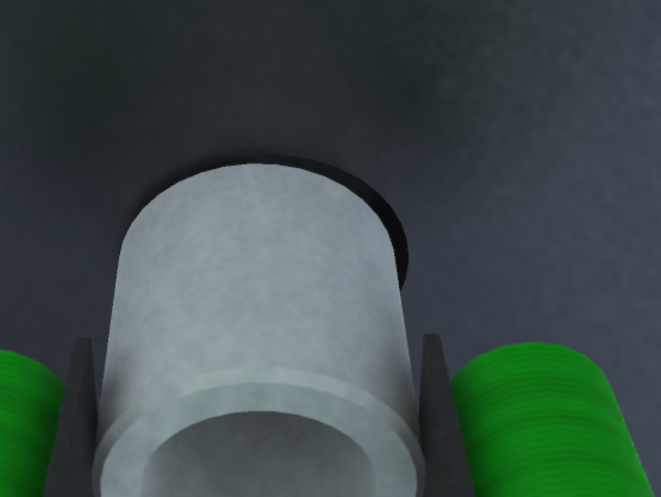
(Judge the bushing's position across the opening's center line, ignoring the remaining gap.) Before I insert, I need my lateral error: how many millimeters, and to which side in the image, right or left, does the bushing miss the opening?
1.2 mm, left
